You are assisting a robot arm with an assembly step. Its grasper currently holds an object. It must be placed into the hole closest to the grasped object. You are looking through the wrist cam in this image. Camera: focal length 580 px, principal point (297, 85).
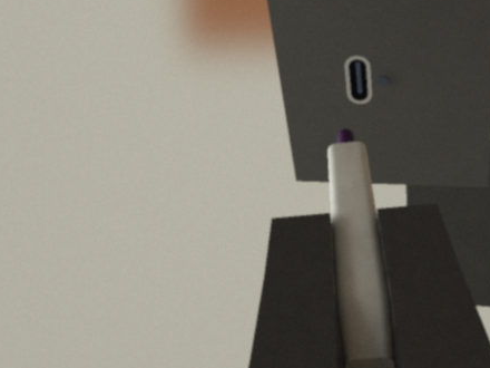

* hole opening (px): (358, 80)
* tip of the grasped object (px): (347, 151)
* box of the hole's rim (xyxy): [348, 59, 368, 100]
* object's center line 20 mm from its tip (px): (356, 240)
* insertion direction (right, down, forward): [0.17, -0.55, 0.82]
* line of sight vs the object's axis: 33°
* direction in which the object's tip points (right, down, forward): [0.02, -0.45, 0.89]
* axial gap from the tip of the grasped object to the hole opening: 20 mm
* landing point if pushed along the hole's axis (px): (358, 80)
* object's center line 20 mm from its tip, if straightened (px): (330, 254)
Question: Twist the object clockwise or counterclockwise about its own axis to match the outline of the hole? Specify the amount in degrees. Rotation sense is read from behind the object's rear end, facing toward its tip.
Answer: 1° clockwise
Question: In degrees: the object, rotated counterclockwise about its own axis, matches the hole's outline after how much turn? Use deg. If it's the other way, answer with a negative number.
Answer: -1
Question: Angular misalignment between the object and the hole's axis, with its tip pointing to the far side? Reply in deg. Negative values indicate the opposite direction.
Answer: +8
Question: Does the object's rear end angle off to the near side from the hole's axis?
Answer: yes
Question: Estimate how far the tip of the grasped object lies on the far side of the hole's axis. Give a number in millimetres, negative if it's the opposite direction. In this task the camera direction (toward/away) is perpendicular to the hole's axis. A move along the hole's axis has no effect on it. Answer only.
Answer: 0
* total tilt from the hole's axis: 12°
